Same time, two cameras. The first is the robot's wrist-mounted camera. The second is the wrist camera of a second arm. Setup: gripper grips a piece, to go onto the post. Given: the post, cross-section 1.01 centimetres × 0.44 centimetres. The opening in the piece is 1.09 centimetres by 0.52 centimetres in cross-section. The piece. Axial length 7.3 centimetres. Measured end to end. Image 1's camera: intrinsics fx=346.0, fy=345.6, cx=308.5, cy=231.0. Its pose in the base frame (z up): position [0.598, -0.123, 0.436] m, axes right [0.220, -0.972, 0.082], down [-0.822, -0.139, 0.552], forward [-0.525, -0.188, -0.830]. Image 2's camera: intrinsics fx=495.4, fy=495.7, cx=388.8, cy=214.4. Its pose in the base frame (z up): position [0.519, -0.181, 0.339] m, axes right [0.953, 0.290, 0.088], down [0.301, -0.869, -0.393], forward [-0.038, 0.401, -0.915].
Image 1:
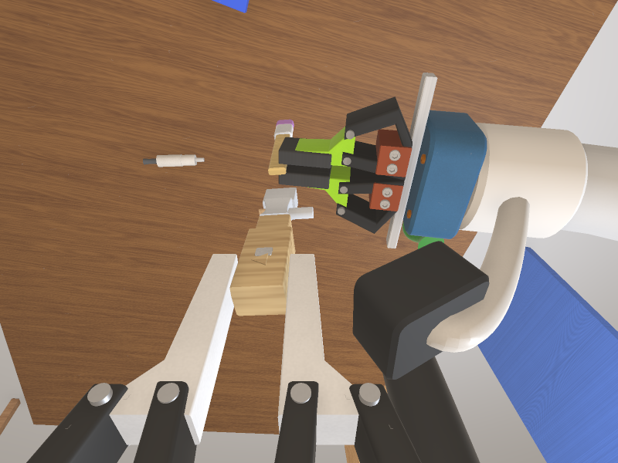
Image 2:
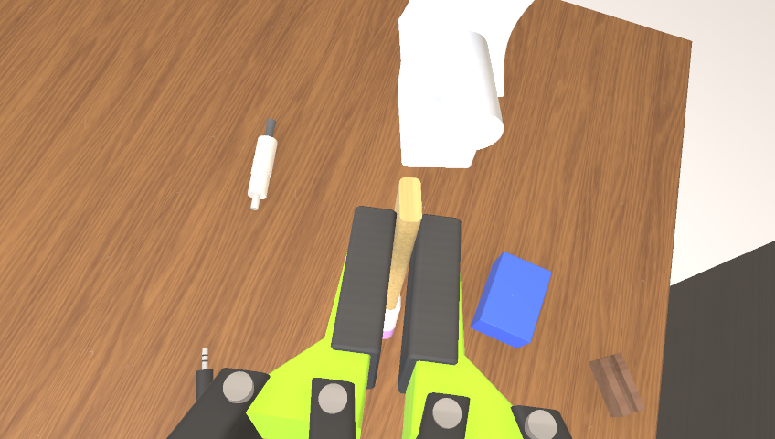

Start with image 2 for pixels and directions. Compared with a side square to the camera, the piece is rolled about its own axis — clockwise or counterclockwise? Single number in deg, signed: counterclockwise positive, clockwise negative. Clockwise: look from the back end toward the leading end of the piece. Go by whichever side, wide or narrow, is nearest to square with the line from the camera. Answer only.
14.8
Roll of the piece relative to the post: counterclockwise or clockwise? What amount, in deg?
Counterclockwise, 1.4°
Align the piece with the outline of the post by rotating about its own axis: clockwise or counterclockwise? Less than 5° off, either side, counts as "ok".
ok
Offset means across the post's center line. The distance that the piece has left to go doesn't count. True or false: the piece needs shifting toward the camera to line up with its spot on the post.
False
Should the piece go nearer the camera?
No
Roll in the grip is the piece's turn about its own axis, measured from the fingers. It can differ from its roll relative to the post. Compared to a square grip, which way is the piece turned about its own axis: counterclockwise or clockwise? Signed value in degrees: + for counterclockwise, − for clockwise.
5.4
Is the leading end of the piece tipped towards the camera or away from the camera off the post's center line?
Towards
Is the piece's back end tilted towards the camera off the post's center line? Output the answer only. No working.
No
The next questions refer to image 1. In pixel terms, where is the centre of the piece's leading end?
(282,196)
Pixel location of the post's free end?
(277,171)
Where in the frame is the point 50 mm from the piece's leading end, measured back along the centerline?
(268,258)
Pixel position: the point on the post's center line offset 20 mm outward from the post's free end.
(274,187)
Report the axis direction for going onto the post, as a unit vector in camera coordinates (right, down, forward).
[0.00, -0.57, 0.82]
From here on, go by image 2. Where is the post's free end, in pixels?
(410,199)
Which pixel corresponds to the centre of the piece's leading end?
(432,125)
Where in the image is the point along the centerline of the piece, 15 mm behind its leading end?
(453,39)
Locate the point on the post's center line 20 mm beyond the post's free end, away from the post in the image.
(424,138)
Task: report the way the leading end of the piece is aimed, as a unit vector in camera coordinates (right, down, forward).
[-0.09, 0.50, 0.86]
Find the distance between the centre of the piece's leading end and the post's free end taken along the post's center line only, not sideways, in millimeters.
30 mm
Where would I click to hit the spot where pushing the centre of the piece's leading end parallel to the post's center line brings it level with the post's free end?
(409,220)
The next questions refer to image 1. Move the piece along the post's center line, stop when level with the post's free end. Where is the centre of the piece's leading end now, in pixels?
(285,171)
